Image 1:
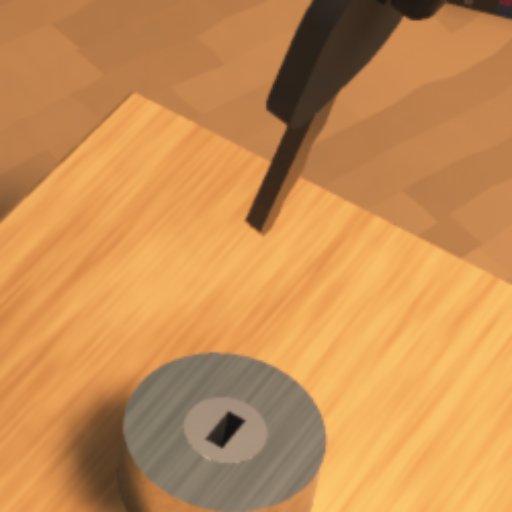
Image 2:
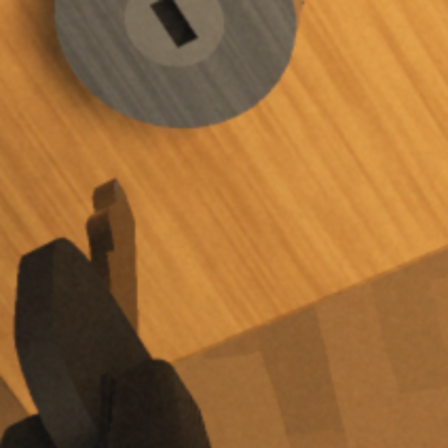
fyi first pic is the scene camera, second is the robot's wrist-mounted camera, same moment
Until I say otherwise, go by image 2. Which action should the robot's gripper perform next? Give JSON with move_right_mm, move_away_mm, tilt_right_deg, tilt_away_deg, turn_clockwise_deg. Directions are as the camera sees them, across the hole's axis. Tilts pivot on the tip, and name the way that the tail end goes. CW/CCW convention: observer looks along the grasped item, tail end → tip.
{"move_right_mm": 0.8, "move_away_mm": -0.2, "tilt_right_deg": -8, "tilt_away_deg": 7, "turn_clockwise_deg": -3}
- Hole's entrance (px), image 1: [225, 429]
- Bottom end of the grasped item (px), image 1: [259, 227]
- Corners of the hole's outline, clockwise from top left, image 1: [228, 411], [246, 420], [222, 449], [204, 439]
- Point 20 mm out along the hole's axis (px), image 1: [242, 338]
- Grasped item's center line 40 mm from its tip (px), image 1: [354, 20]
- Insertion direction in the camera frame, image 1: [-0.10, 0.64, 0.76]
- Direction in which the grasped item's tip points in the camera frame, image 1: [-0.24, 0.52, 0.82]
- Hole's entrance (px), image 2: [174, 21]
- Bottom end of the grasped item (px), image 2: [109, 189]
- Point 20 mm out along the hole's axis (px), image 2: [148, 97]
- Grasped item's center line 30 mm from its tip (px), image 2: [110, 334]
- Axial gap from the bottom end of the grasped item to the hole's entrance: 40.9 mm
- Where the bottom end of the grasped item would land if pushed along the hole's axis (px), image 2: [167, 21]
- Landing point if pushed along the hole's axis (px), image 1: [222, 425]
